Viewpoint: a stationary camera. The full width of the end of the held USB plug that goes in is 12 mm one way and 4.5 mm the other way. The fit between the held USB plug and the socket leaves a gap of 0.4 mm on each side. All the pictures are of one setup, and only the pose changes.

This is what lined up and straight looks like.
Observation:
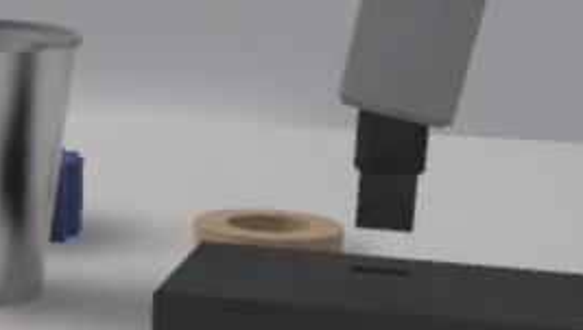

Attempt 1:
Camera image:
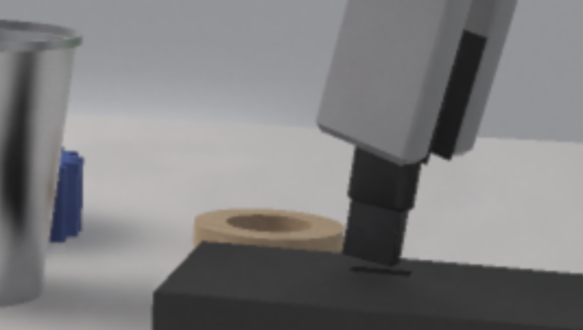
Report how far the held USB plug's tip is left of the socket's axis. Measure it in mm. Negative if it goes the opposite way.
2.3
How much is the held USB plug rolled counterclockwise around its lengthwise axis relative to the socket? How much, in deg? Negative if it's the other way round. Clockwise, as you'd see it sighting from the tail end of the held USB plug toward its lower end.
-19
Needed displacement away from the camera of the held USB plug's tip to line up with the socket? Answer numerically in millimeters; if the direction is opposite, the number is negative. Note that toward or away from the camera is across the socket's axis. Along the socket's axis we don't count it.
-3.6
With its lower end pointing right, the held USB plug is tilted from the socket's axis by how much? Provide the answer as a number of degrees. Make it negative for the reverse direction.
-5
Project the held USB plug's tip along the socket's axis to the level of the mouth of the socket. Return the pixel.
(369, 266)

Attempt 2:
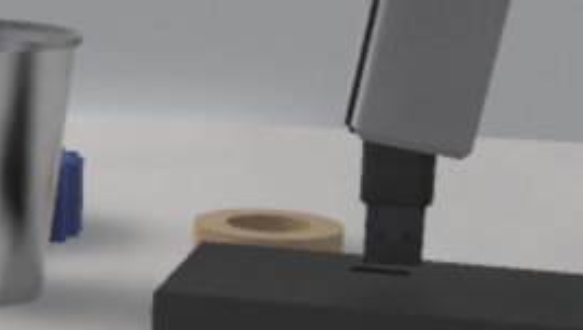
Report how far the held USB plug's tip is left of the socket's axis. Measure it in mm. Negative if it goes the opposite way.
-2.3
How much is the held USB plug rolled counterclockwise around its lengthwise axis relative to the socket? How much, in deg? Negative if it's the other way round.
4
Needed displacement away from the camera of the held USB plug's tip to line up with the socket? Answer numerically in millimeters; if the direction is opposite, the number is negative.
11.6
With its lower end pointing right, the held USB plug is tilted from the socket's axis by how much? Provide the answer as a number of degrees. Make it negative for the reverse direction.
1
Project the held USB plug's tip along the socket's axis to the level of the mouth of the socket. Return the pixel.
(390, 284)

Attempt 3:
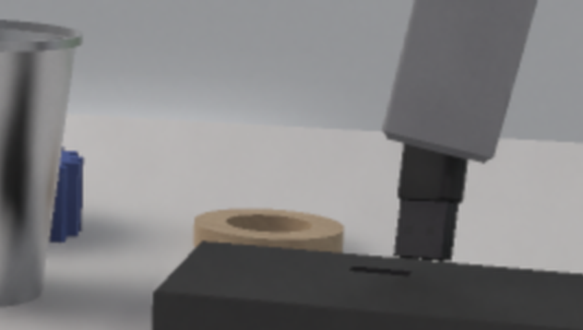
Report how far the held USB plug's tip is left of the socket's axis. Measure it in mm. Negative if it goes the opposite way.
-8.5
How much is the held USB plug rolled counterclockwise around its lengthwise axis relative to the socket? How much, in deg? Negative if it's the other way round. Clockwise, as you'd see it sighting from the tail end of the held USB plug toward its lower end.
-30
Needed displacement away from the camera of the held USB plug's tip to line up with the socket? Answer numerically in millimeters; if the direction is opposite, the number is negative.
0.5
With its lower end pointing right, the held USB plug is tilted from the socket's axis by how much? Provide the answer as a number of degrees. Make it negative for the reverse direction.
-2
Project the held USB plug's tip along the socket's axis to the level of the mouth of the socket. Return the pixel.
(420, 274)

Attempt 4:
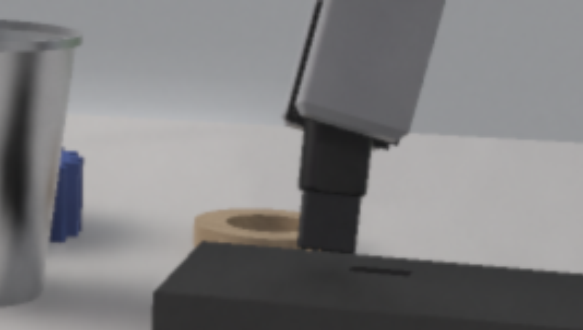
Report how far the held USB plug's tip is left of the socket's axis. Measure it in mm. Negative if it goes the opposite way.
11.8
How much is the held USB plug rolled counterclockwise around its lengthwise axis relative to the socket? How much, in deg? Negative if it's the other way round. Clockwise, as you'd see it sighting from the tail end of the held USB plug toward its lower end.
21
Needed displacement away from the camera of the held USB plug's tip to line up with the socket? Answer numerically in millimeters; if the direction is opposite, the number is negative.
-1.1
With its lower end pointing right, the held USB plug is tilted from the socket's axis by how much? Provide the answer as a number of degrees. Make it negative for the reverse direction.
-2
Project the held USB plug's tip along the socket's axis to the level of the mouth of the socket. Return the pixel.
(324, 266)

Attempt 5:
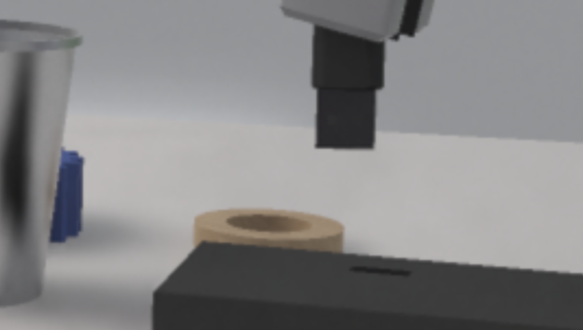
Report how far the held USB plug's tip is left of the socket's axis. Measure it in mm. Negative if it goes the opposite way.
9.5
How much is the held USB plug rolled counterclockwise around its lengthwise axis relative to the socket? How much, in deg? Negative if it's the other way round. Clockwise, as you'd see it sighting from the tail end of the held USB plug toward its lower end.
0
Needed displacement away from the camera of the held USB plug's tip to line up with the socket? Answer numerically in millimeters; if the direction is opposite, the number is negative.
1.6
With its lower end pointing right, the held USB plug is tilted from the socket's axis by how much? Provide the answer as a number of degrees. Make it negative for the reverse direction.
2
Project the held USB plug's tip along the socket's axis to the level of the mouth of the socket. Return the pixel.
(335, 269)

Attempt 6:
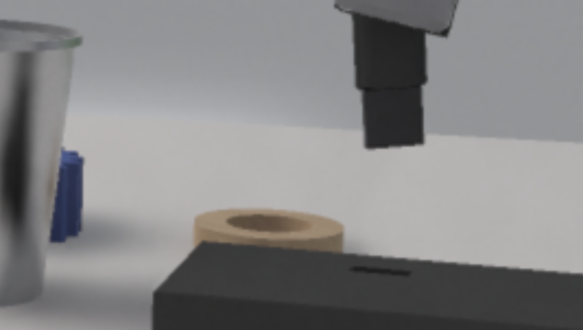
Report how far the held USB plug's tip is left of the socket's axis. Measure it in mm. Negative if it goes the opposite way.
-0.6
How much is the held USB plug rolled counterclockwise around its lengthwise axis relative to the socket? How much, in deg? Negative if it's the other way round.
15
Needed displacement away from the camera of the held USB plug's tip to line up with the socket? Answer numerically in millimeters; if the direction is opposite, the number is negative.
-1.7
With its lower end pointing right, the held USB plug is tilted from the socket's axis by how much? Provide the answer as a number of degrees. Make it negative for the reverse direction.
8
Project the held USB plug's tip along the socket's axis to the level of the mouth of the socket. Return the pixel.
(383, 269)

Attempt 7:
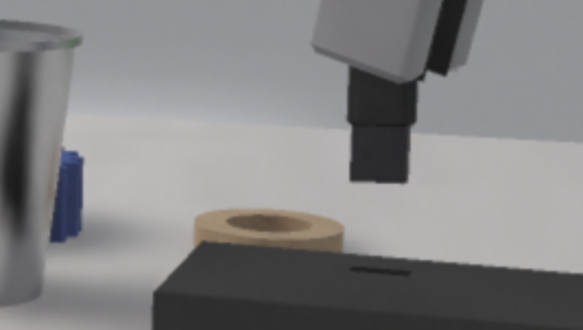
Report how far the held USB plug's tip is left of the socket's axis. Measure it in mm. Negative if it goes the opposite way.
2.0
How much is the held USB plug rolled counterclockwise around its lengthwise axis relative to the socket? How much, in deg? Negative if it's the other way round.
-8
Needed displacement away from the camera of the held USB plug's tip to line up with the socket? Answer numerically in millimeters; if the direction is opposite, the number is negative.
-8.4
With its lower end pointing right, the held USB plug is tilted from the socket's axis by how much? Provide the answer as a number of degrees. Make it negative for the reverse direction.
2
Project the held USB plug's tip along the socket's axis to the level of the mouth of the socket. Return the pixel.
(372, 261)
